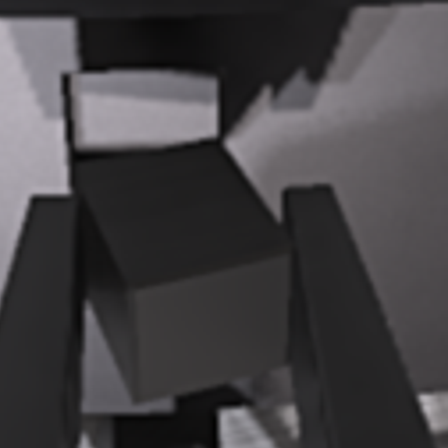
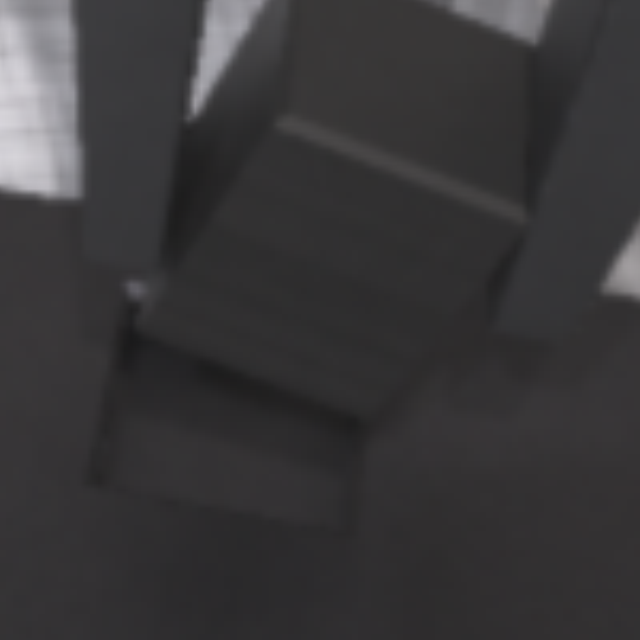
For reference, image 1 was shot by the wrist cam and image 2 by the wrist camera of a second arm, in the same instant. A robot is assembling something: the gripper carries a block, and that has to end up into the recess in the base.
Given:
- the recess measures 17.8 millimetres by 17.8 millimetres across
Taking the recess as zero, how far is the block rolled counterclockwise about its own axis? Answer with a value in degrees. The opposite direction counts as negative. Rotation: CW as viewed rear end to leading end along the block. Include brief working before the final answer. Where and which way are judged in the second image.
Across its leading end, its midline runs from (157, 251) to (362, 330)
Matched to the recess, that would run from (157, 251) to (362, 331)
So it's rolled about 0°
So: 0
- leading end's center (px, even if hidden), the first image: (146, 207)
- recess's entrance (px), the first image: (145, 136)
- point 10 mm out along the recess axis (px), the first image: (146, 188)
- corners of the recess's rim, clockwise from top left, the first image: (66, 77), (219, 73), (219, 190), (75, 194)
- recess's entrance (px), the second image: (235, 403)
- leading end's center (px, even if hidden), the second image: (260, 291)
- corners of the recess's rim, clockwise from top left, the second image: (133, 290), (368, 331), (346, 526), (96, 478)
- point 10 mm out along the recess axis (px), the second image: (254, 318)
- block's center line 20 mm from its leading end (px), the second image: (396, 99)
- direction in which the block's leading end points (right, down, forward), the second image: [-0.30, 0.61, 0.74]
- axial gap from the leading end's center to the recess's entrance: 13.2 mm
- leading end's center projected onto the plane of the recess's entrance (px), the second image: (235, 405)
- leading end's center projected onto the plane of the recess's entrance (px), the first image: (145, 137)
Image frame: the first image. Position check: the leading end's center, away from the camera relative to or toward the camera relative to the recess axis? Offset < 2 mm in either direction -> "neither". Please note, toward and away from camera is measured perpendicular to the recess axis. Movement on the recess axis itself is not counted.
neither
